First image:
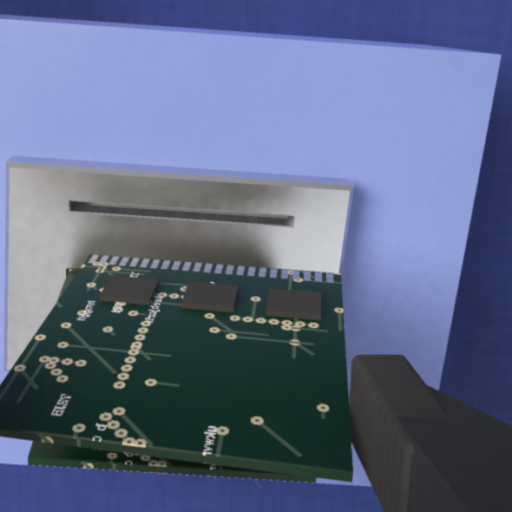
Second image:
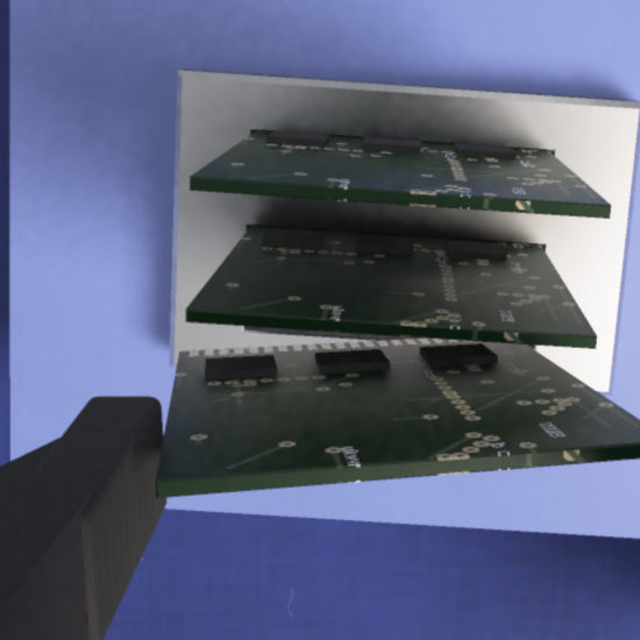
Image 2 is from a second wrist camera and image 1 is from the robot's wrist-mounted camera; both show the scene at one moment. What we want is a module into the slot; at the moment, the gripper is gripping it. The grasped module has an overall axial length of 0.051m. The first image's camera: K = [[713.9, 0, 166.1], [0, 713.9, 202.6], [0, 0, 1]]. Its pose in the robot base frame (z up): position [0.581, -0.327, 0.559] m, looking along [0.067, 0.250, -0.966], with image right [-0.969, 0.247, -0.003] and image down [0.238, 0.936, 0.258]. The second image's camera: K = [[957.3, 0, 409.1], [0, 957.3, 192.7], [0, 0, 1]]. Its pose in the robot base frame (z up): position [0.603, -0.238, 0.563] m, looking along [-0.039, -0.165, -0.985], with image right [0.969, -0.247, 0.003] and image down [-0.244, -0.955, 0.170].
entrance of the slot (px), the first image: [181, 213]
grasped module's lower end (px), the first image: [211, 266]
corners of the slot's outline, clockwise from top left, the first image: [69, 201], [294, 216], [292, 226], [69, 211]
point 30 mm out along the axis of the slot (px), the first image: [184, 261]
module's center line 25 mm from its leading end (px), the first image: [189, 337]
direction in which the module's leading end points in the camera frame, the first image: [0.19, -0.36, 0.91]
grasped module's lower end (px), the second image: [350, 347]
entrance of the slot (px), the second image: [389, 333]
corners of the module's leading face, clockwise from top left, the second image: [182, 350], [507, 333], [507, 344], [183, 362]
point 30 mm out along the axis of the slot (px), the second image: [385, 404]
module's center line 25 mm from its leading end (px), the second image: [379, 392]
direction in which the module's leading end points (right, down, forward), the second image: [-0.19, -0.05, 0.98]
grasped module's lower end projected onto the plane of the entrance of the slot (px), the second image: [357, 306]
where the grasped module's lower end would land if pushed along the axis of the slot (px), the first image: [206, 234]

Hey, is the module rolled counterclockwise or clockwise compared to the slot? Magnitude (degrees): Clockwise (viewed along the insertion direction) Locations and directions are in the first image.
4 deg counterclockwise

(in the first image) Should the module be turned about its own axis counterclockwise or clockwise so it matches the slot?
clockwise

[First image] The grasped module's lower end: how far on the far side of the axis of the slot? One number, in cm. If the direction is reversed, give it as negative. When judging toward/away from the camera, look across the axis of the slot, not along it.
0.5

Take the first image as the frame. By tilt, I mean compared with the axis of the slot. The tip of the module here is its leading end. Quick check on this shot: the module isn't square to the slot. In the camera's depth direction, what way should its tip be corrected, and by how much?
Away from the camera, 5°

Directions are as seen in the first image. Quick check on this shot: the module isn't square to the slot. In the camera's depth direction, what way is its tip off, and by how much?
Toward the camera, 5°

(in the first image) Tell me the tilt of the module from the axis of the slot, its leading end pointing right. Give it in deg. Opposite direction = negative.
12

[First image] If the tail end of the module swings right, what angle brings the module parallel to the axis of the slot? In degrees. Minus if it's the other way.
12

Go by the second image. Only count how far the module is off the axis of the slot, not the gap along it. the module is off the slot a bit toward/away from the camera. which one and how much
toward, 4 mm

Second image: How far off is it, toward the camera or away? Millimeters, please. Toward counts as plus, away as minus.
+4 mm
